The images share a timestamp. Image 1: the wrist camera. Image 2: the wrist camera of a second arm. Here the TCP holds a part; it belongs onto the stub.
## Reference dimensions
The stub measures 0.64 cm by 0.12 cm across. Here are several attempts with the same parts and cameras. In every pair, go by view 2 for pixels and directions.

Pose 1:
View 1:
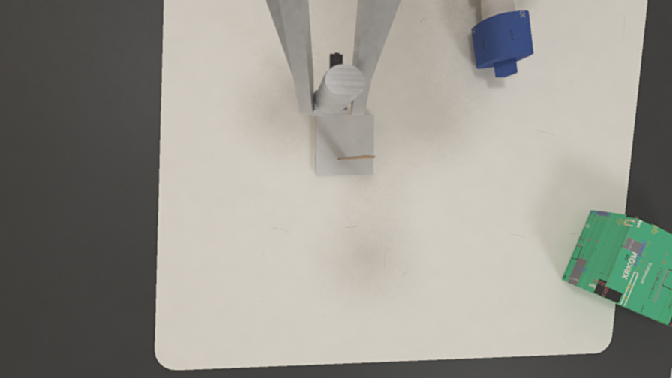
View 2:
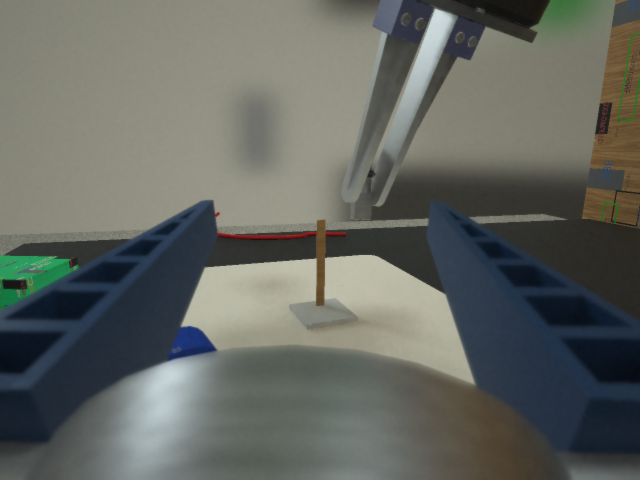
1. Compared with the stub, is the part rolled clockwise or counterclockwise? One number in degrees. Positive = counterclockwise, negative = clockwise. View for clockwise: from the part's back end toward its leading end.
0
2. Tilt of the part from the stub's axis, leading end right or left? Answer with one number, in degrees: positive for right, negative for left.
-1
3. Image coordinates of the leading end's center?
(360,218)
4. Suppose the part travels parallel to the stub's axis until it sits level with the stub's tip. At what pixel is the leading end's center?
(360,223)

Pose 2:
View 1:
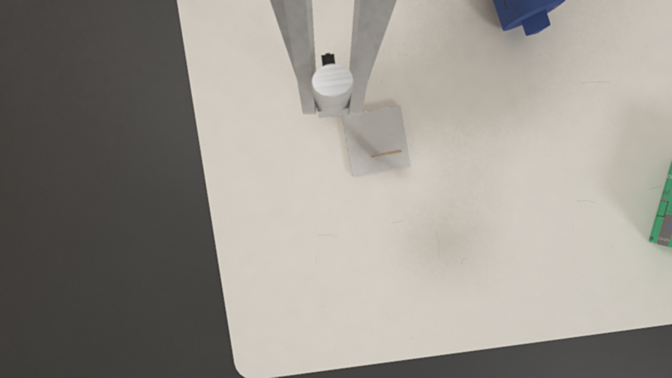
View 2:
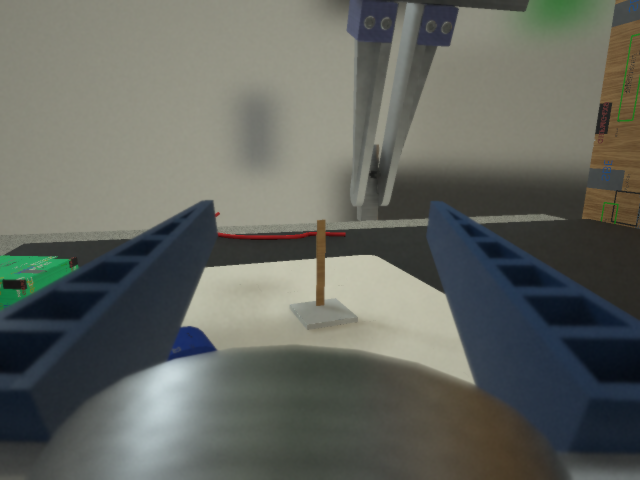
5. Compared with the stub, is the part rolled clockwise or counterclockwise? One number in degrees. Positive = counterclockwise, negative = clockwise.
-3
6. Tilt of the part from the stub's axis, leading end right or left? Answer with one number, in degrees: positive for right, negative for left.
0
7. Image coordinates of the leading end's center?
(367,220)
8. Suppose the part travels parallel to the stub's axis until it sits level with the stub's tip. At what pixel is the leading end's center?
(367,223)

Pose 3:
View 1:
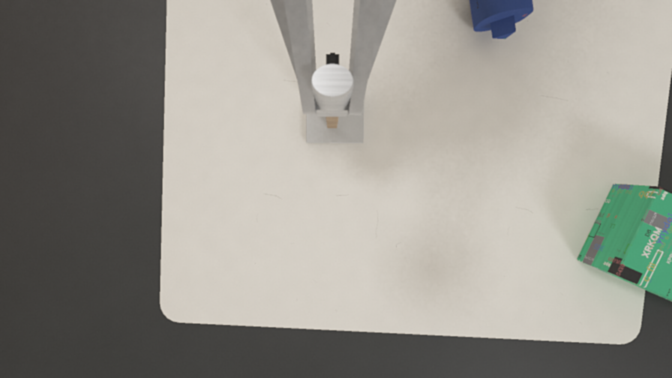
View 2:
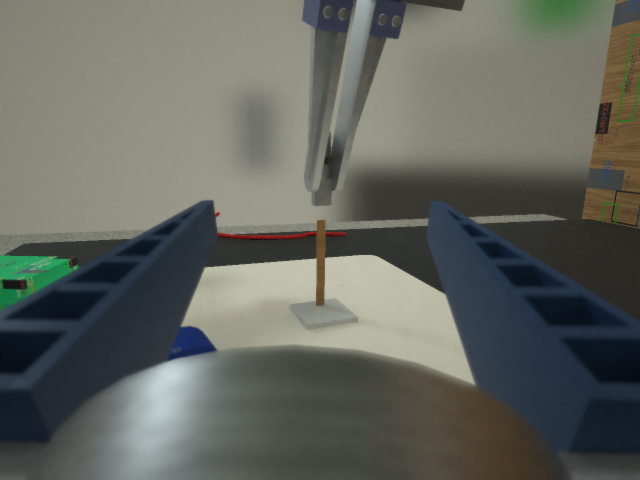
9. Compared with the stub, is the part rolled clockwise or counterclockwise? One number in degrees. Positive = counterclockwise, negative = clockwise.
0
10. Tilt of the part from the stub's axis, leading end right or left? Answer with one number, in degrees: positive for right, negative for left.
0
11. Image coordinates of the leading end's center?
(321,205)
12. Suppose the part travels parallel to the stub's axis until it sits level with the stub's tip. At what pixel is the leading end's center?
(321,219)

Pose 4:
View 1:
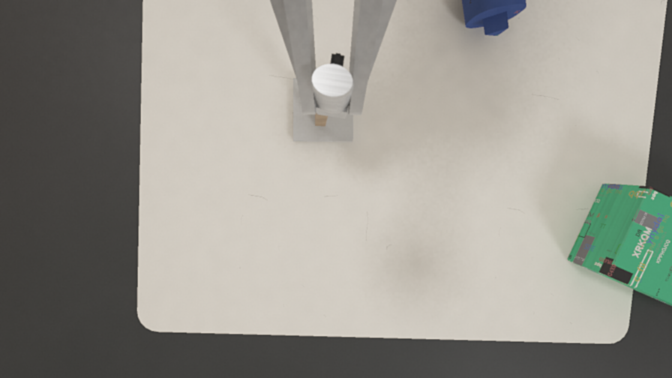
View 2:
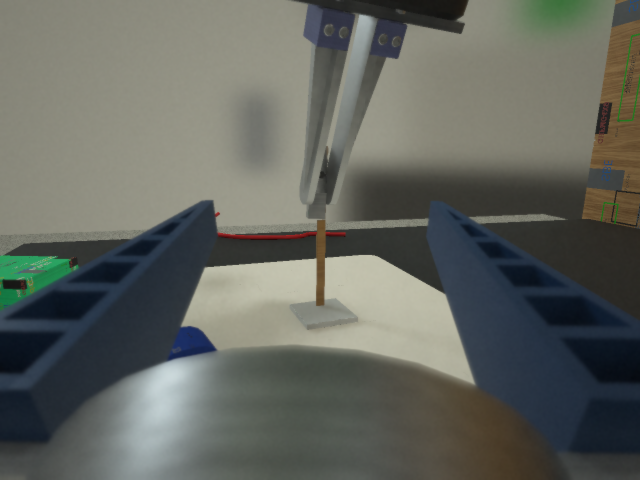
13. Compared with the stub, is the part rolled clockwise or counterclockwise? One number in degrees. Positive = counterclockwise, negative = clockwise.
-8
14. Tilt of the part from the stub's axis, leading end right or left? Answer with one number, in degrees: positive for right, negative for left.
-2
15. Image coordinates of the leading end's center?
(315,218)
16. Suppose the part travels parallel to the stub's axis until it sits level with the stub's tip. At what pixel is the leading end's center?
(315,220)
